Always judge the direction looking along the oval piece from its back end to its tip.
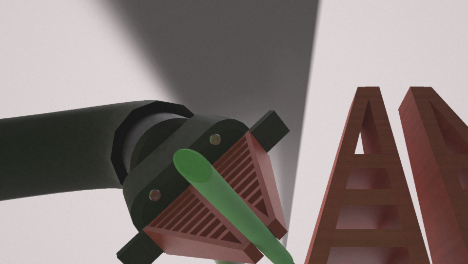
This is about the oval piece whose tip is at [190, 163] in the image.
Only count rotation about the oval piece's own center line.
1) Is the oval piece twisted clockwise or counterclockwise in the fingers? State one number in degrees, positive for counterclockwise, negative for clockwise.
-5
